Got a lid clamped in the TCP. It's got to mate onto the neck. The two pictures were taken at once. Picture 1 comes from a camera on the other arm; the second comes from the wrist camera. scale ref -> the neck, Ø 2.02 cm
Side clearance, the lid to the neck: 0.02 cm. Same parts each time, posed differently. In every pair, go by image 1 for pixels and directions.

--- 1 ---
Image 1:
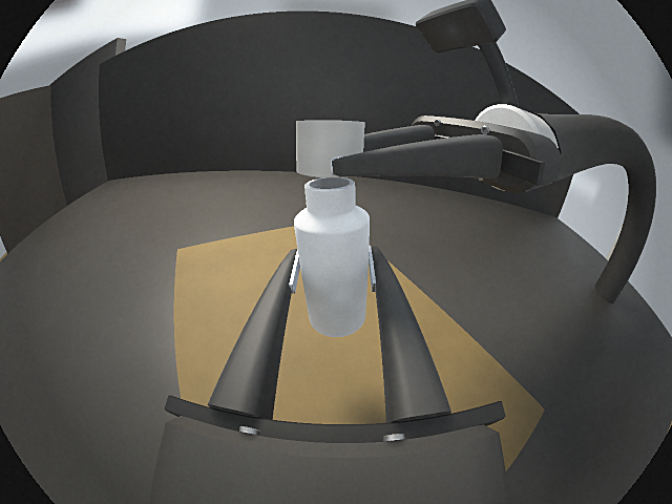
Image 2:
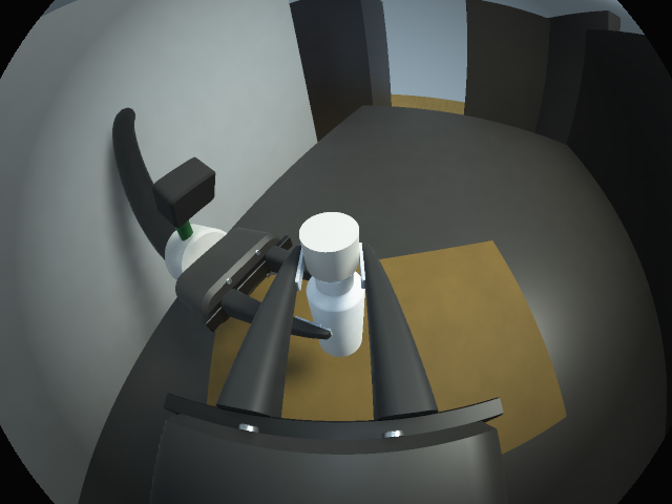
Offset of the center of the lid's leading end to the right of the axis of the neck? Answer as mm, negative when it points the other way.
0
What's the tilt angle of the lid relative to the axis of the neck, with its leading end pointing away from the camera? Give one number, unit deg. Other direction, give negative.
-1
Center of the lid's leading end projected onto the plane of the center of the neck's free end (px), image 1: (330, 182)

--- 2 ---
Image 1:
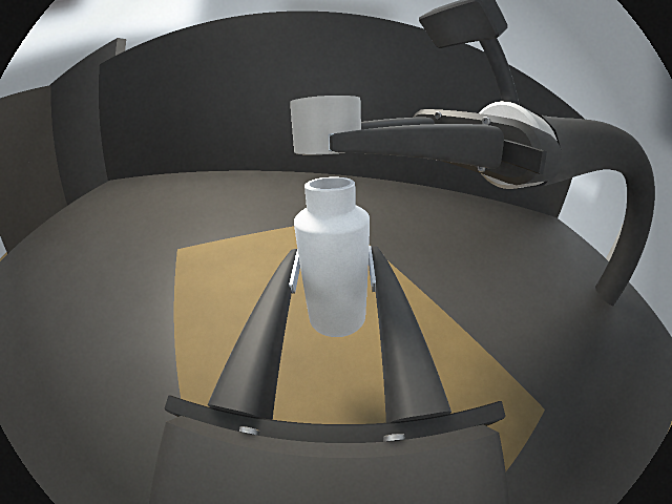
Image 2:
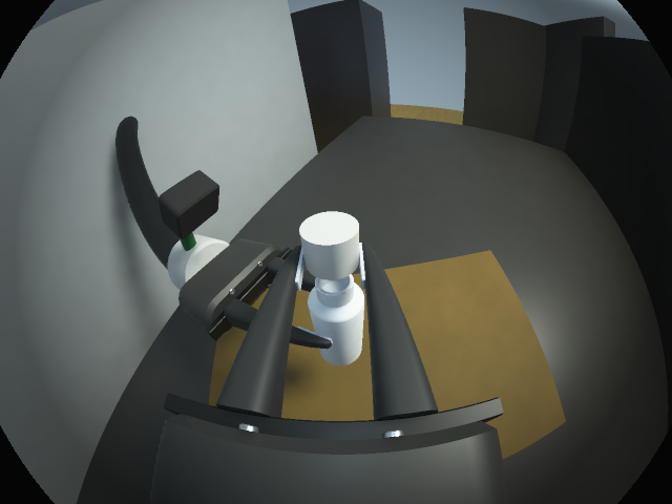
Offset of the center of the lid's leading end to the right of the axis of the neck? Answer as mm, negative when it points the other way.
0
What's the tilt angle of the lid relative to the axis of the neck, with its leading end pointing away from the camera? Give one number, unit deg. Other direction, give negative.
0
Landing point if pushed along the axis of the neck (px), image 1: (329, 182)

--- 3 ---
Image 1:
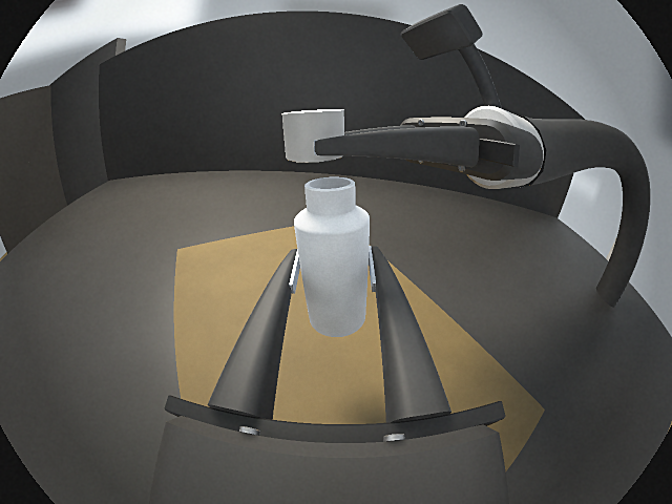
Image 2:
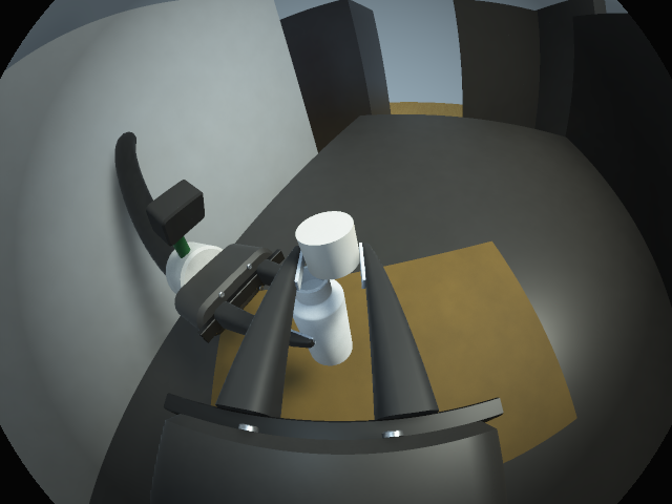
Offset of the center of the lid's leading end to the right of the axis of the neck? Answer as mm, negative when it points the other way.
-5
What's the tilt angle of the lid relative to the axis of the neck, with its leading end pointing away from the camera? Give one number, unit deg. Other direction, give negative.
4
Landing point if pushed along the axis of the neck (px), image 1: (316, 176)
